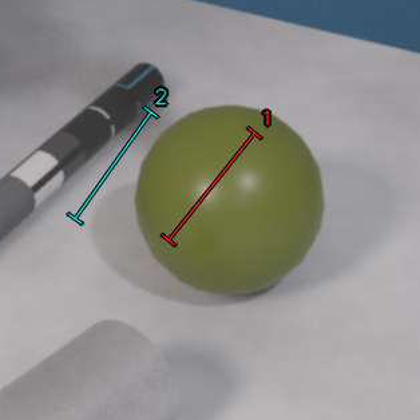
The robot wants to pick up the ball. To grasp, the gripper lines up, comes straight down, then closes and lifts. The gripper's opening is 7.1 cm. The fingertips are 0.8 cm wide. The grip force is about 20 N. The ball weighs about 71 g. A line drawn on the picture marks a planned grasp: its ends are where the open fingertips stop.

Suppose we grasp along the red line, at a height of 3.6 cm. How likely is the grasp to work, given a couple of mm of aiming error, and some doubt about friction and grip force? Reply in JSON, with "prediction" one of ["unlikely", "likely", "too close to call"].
{"prediction": "likely"}
